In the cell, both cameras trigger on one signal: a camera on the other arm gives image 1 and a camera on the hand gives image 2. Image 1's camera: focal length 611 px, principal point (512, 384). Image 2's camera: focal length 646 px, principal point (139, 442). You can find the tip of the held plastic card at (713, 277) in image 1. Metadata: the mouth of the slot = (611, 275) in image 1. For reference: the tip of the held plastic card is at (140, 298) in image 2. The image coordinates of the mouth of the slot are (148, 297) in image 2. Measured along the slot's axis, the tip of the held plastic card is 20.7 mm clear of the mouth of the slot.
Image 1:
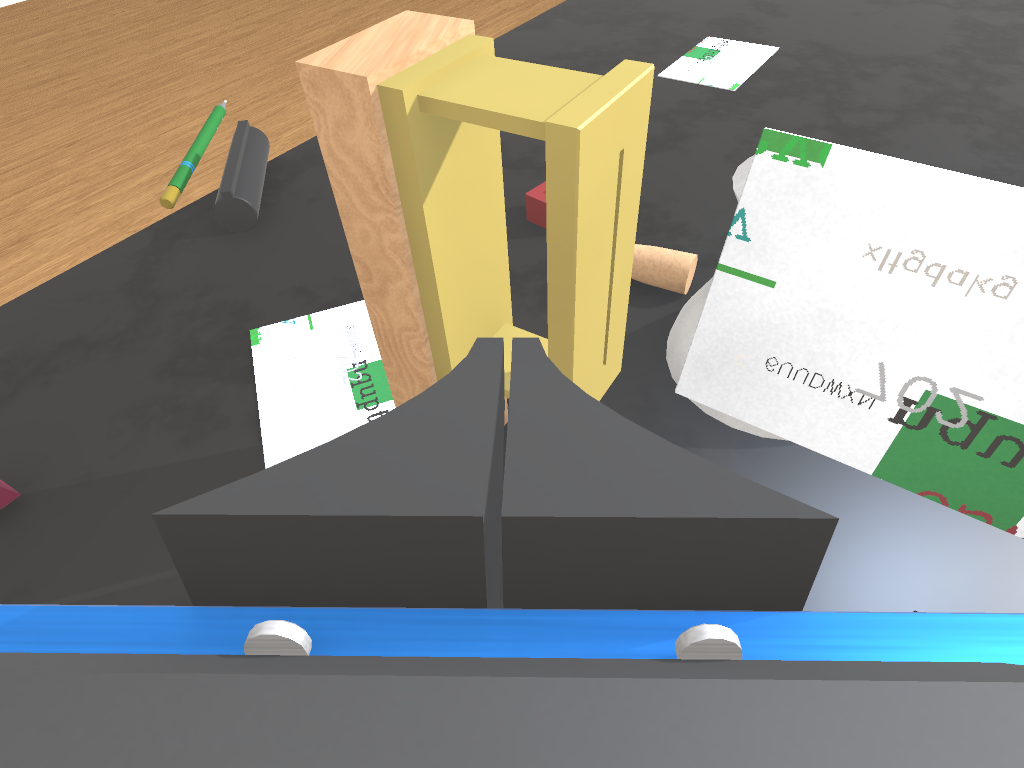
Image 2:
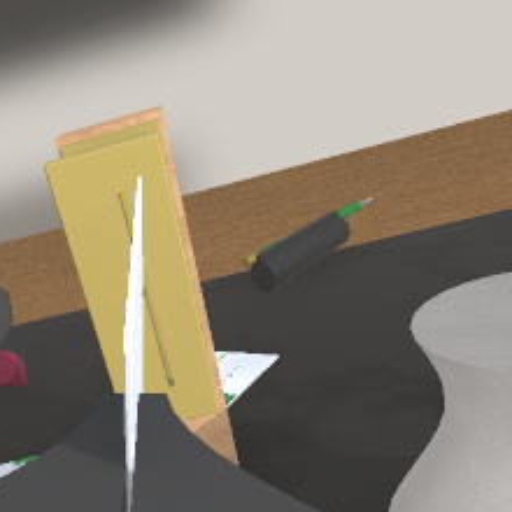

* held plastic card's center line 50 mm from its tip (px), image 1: (1017, 379)
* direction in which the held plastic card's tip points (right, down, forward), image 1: [-0.84, -0.39, 0.37]
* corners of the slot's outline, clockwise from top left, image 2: (118, 195), (125, 193), (174, 384), (168, 386)
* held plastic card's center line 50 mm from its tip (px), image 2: (136, 404)
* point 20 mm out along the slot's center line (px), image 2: (148, 324)
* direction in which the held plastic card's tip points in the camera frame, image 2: [0.02, -0.55, 0.84]
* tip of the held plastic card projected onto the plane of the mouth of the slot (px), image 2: (142, 272)
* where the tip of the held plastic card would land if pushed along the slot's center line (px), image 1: (613, 247)
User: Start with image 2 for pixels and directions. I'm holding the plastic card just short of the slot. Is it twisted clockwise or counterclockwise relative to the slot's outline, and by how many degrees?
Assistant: Clockwise, 14 degrees.
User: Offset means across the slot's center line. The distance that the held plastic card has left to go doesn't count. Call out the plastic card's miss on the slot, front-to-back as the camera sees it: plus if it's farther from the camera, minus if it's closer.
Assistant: -6.6 mm
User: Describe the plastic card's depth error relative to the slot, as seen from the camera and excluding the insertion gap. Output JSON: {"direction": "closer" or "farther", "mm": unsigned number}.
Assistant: {"direction": "closer", "mm": 6.6}
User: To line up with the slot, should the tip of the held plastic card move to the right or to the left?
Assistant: right
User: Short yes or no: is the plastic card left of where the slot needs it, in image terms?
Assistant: Yes
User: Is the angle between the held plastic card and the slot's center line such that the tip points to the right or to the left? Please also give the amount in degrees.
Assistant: 0°
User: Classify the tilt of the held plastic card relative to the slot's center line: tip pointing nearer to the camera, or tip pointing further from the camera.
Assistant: nearer
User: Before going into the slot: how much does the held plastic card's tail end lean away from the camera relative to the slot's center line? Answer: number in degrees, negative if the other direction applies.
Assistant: 2
